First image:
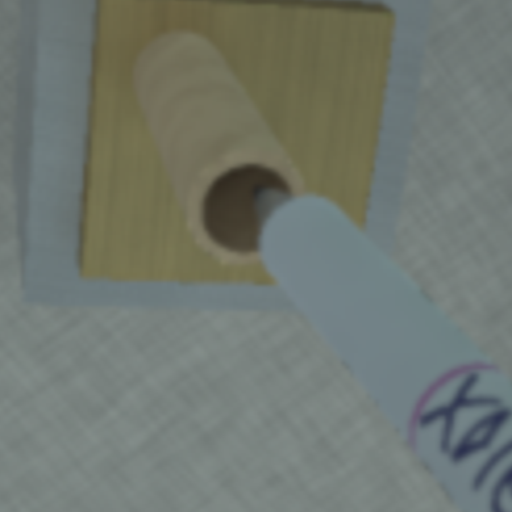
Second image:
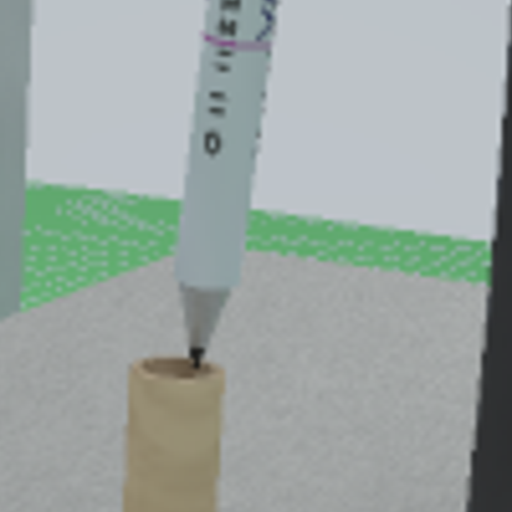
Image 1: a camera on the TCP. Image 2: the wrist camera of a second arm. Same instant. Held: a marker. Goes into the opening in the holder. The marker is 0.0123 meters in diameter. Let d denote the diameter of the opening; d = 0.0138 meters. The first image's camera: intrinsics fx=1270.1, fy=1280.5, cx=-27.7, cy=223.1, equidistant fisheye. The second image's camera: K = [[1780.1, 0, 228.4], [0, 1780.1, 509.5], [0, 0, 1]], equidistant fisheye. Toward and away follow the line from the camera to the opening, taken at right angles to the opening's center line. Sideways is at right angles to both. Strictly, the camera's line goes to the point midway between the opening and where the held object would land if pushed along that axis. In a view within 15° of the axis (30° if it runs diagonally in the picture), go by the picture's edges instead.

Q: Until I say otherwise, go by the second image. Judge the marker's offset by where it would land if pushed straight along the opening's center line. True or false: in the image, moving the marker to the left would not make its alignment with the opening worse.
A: True
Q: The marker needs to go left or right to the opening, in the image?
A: Left
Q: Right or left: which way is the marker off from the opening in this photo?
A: It's off to the right.
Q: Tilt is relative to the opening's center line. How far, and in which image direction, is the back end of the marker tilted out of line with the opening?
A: 4° to the right
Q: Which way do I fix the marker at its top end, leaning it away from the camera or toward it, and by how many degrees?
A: Away from the camera, 8°
